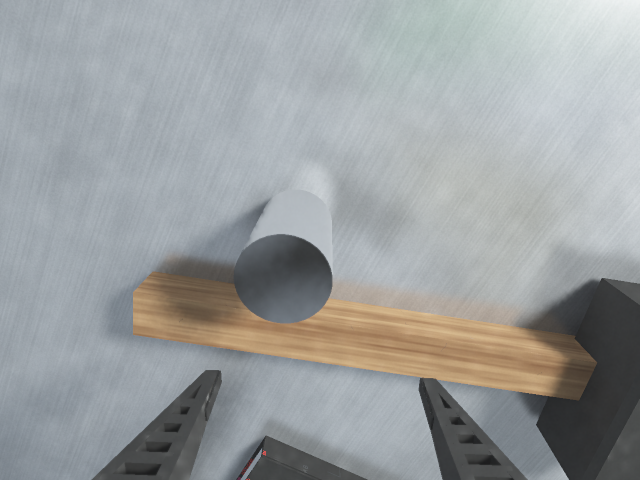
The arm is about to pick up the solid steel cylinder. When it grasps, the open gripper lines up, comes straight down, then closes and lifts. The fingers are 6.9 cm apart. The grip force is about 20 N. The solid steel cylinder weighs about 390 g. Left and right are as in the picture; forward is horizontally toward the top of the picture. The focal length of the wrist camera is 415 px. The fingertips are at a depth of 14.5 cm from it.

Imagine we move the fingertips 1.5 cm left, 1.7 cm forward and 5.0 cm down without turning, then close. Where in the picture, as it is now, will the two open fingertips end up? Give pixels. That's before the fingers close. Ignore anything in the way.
(211, 270) and (365, 276)

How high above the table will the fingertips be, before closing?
1.4 cm

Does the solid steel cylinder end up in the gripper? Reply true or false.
false

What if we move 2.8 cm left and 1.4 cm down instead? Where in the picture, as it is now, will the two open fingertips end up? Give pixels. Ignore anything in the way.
(156, 351) and (336, 357)
